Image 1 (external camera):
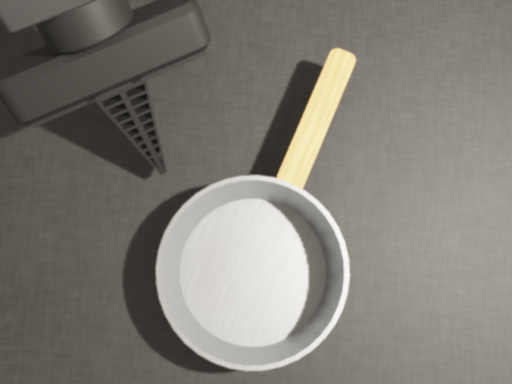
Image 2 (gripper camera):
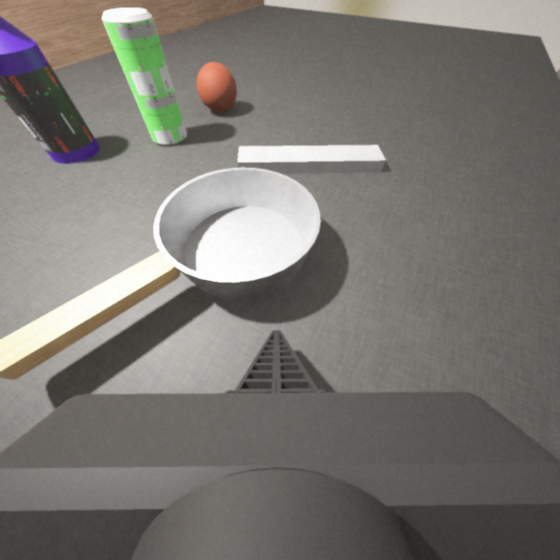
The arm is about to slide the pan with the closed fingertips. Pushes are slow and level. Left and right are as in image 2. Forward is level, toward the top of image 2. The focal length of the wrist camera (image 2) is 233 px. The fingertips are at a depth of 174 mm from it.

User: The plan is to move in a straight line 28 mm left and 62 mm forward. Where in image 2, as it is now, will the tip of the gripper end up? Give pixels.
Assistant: (245, 270)

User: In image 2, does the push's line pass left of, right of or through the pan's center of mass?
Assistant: Through it

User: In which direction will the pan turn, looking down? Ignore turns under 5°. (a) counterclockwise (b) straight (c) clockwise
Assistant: b

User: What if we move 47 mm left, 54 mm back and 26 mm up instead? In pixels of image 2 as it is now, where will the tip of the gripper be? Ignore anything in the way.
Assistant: (185, 420)

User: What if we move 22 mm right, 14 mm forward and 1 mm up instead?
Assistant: (305, 320)

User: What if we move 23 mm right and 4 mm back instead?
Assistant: (307, 343)

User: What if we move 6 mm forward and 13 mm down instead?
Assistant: (276, 336)

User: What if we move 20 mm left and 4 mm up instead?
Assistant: (249, 335)

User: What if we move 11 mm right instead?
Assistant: (290, 338)

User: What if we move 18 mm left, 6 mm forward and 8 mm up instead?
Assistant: (252, 325)
